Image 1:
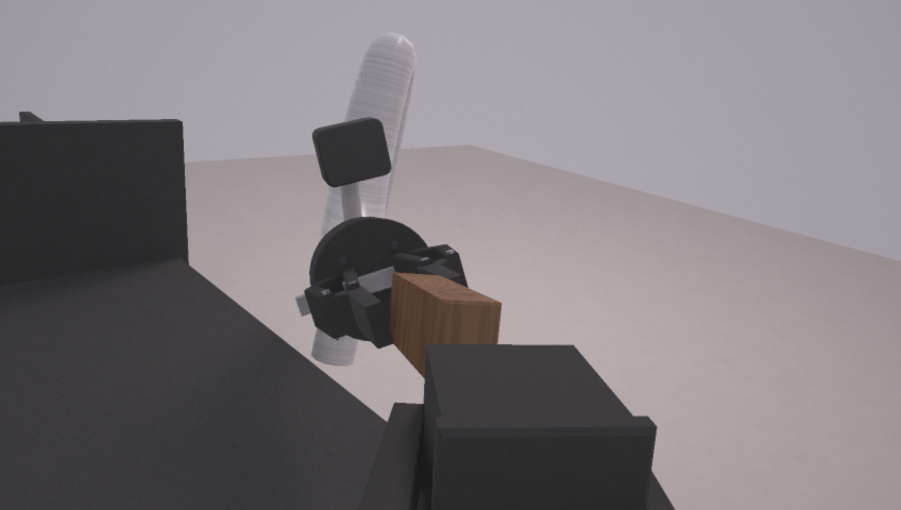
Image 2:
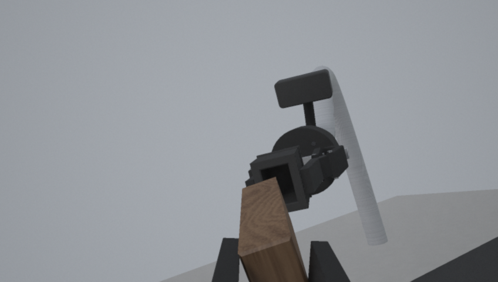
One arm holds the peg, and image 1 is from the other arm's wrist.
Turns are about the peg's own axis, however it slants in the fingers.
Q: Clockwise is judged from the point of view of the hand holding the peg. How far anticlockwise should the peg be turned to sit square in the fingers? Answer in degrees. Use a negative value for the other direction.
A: -22
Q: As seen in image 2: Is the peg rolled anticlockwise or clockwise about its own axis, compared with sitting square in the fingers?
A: anticlockwise
